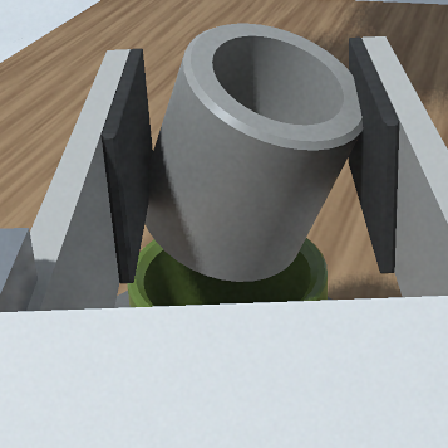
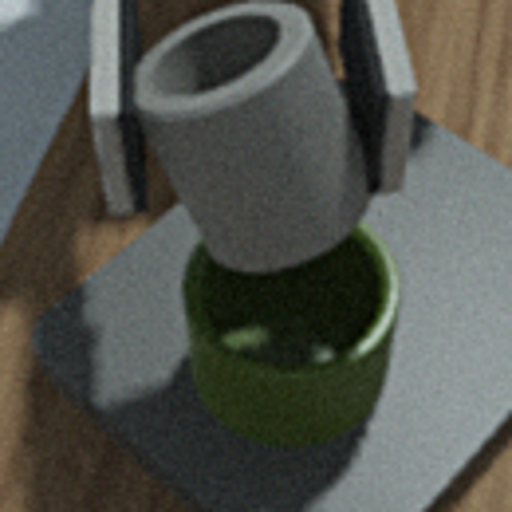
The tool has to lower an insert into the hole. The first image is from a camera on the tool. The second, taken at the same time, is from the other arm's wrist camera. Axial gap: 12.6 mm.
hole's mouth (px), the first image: (226, 268)
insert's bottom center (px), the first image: (222, 213)
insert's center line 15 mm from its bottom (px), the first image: (252, 139)
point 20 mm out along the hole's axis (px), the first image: (219, 156)
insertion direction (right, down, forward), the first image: [0.06, 0.91, 0.41]
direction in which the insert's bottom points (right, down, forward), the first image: [-0.27, 0.74, 0.61]
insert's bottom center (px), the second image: (288, 206)
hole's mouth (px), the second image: (291, 282)
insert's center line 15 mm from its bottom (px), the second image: (247, 122)
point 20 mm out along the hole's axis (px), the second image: (292, 194)
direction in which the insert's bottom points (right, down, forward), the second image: [0.36, 0.74, 0.57]
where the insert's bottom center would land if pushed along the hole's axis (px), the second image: (288, 260)
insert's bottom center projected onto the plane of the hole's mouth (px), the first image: (226, 283)
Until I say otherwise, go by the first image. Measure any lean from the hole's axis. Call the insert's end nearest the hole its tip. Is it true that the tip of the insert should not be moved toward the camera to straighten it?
No
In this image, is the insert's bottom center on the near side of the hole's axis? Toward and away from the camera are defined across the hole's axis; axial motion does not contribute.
yes
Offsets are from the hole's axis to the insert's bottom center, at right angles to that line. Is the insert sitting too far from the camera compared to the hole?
No
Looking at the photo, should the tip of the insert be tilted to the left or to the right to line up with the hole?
To the right.
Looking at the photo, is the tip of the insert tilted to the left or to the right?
To the left.
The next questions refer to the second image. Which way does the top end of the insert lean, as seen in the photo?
Left
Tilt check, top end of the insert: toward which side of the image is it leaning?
Left
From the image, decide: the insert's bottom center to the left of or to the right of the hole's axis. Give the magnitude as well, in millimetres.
0.5 mm left
